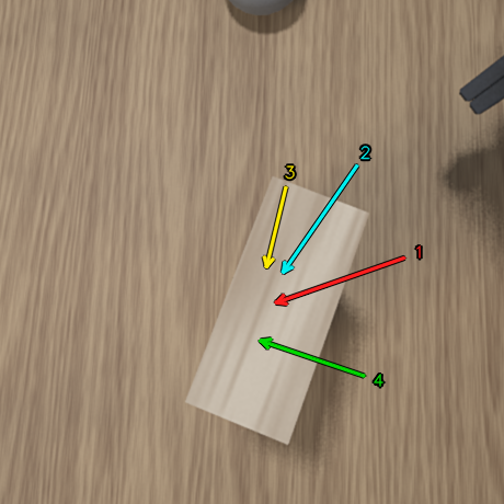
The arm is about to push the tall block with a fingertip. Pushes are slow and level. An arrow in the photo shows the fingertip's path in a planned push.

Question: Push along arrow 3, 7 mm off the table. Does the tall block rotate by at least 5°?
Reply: No
